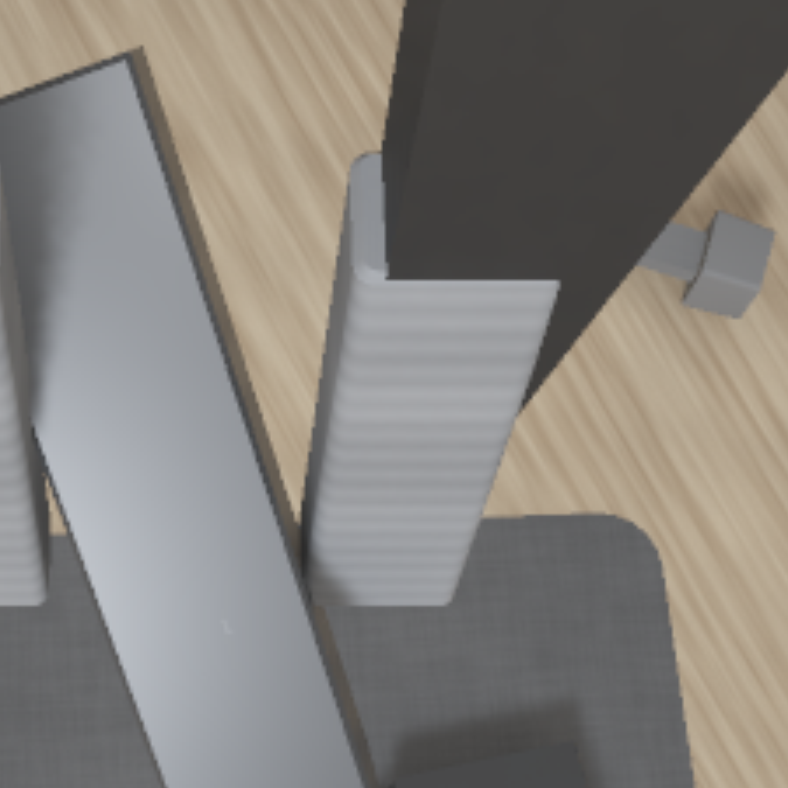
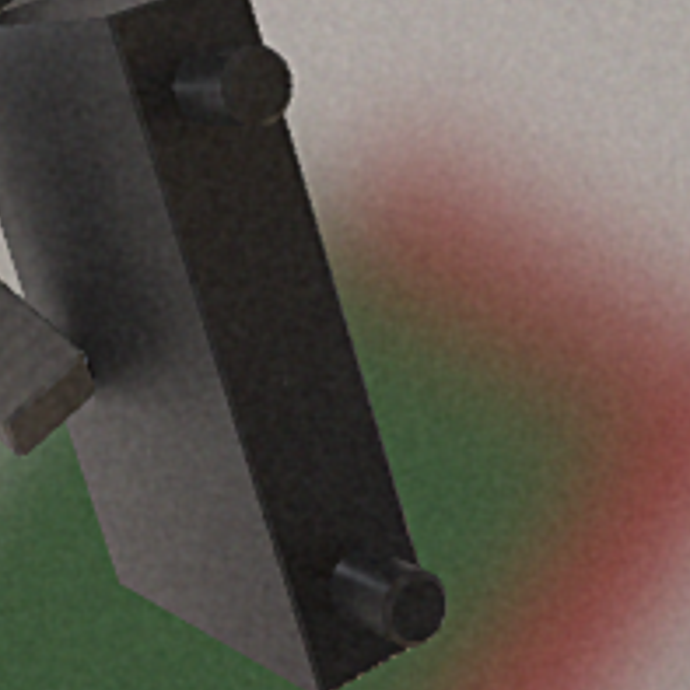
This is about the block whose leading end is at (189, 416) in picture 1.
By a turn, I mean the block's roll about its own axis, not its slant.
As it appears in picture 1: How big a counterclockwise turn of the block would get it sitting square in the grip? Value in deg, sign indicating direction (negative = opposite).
-19
